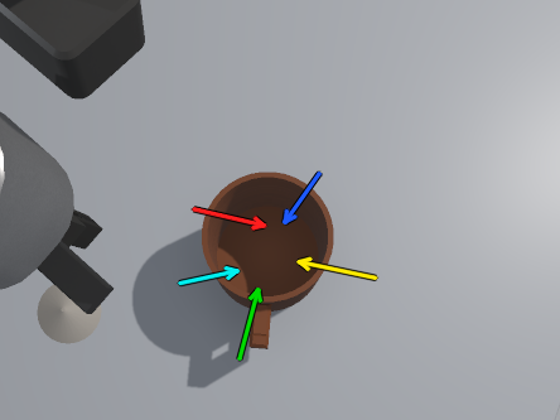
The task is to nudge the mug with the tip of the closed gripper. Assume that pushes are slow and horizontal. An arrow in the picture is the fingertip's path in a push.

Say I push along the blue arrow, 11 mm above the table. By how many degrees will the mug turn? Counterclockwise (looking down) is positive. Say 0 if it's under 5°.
0
